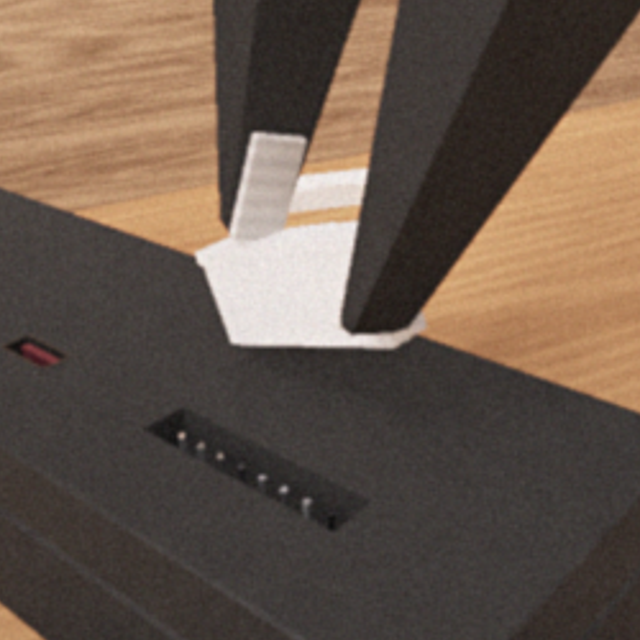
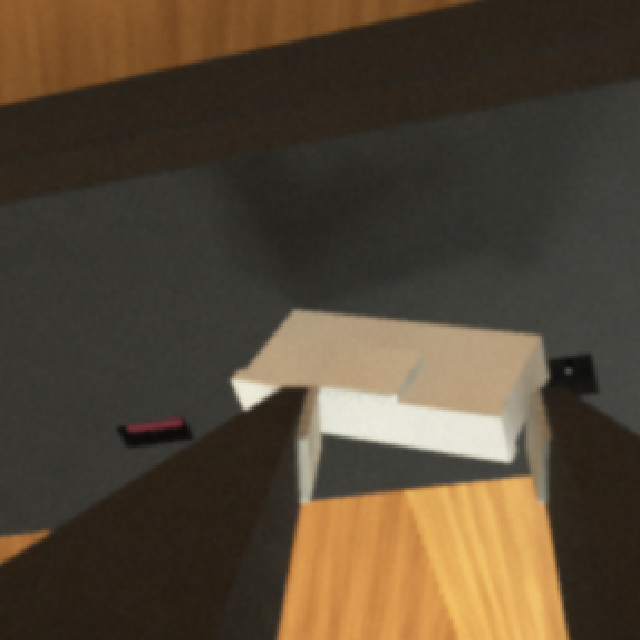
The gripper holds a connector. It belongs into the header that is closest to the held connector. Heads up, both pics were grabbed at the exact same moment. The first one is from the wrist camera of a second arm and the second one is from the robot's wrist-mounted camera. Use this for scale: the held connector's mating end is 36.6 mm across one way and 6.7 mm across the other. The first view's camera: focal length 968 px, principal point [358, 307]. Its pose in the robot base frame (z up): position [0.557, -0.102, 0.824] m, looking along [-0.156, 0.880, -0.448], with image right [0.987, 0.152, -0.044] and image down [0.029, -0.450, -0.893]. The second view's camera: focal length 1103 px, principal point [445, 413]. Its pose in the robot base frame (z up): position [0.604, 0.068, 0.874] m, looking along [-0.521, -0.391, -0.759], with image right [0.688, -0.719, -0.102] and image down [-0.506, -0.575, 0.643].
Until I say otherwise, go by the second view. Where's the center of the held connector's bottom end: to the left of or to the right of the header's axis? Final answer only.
left
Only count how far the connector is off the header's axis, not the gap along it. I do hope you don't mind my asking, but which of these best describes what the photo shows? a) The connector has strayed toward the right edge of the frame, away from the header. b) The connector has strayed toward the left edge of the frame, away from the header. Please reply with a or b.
b
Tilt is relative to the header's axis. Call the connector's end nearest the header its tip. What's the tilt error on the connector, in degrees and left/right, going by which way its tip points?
17° right
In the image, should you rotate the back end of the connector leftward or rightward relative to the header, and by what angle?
Rightward, 17°
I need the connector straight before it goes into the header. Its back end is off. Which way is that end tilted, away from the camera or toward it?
Away from the camera.
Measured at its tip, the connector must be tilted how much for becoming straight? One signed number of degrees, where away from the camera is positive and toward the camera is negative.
+8°
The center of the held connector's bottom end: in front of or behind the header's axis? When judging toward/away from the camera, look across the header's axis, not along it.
in front
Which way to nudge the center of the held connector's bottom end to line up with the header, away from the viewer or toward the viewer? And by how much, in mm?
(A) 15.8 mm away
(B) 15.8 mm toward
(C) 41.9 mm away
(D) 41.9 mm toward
A
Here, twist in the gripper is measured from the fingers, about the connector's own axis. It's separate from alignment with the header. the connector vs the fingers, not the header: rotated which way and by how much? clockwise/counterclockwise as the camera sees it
counterclockwise, 14°
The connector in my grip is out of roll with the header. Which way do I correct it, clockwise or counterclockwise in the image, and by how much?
Counterclockwise, by 3°.
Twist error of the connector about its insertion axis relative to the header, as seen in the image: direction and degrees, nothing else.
clockwise 3°
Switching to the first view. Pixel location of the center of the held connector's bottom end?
[322, 337]
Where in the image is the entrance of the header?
[250, 463]
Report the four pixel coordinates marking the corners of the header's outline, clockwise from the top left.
[143, 429], [182, 406], [372, 501], [333, 532]
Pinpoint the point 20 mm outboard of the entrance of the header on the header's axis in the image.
[235, 334]
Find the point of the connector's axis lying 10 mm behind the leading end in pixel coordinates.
[300, 273]
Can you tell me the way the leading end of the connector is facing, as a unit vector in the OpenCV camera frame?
[0.30, 0.92, 0.25]
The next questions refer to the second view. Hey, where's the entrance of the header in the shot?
[471, 390]
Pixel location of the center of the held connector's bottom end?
[417, 340]
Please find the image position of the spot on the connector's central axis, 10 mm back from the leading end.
[384, 389]
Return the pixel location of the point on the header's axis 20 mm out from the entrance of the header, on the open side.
[459, 482]
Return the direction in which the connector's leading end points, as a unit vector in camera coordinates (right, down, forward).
[0.40, -0.67, 0.63]
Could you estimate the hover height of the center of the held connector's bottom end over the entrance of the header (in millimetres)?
11.0
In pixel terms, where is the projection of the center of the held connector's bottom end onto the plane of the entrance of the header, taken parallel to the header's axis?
[426, 294]
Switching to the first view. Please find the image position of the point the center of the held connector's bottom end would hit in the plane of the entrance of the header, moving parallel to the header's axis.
[326, 401]
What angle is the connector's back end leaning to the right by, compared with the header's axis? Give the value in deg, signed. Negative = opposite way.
-14
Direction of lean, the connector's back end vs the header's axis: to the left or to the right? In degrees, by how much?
14 degrees left
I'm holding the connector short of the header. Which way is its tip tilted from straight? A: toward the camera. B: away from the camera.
A
